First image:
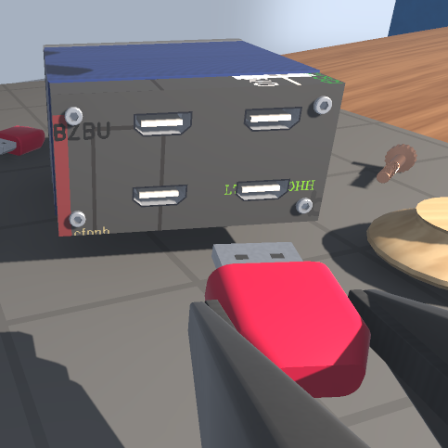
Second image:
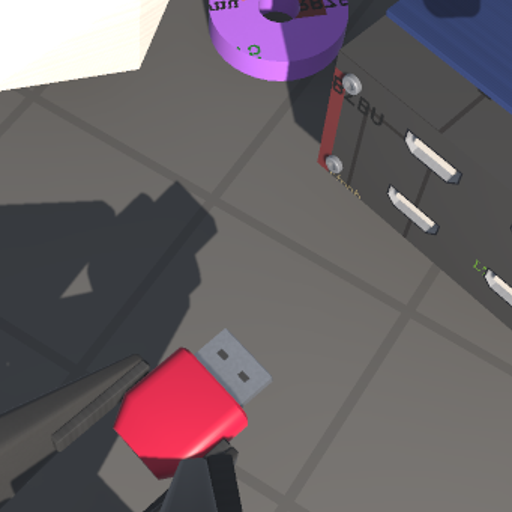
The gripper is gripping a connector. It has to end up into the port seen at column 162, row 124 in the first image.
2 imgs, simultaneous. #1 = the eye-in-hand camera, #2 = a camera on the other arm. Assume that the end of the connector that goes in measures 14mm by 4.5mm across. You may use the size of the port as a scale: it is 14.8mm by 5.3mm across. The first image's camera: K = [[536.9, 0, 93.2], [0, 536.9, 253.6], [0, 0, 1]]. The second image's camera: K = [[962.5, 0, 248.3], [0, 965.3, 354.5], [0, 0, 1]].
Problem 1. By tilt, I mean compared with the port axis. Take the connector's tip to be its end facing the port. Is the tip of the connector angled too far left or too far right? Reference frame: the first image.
Too far right
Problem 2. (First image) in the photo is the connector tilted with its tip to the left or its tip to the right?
right
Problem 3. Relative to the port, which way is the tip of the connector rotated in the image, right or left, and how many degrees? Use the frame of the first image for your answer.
Right, 2 degrees
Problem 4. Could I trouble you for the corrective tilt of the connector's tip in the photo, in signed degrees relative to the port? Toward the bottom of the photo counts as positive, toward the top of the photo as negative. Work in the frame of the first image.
+8°
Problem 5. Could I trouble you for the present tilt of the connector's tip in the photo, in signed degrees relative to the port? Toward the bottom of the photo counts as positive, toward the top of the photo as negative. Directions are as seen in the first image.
-8°
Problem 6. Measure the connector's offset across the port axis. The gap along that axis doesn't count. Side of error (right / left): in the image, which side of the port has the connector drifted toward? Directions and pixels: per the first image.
Right
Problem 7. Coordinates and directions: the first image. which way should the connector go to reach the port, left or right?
left
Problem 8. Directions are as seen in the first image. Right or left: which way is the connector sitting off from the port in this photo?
right
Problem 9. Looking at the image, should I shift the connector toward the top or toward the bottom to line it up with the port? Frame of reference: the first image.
Shift it toward the top of the image.
